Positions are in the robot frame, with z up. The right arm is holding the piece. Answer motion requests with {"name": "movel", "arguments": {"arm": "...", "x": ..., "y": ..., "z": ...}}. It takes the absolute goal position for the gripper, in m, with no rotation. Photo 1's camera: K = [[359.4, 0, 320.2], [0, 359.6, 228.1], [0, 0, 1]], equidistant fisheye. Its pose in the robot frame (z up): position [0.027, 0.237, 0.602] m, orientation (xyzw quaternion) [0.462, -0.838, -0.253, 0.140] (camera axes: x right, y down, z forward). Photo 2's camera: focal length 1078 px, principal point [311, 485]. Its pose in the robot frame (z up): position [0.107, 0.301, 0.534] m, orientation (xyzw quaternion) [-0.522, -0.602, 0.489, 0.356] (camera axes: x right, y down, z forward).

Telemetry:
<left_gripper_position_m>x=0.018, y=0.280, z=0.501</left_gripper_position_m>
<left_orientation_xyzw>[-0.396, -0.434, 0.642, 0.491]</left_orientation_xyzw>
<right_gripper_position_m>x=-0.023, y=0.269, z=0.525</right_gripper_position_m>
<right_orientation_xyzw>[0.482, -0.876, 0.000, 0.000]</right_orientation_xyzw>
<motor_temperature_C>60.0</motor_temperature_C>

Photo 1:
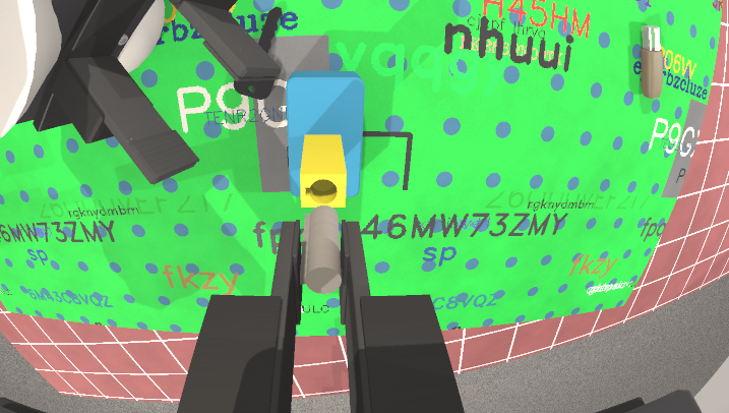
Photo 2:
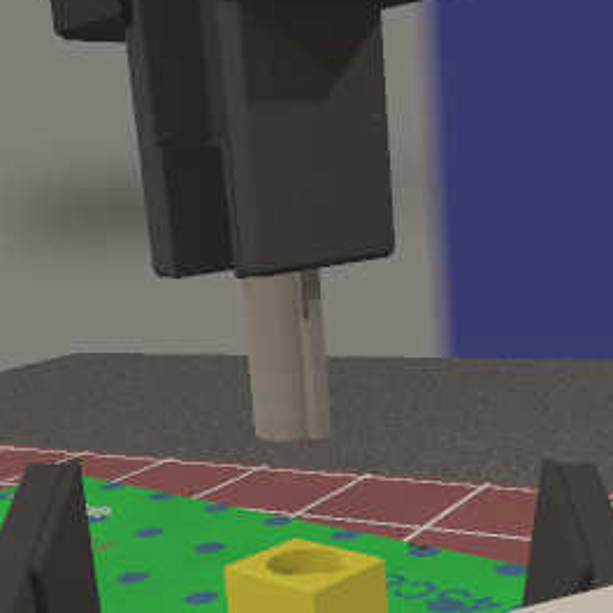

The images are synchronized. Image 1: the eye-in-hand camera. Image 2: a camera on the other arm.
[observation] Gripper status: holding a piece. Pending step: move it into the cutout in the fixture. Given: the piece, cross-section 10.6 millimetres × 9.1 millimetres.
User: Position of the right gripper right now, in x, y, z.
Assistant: x=-0.023, y=0.269, z=0.525

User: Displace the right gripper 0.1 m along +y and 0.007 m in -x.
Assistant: {"name": "movel", "arguments": {"arm": "right", "x": -0.030, "y": 0.369, "z": 0.525}}
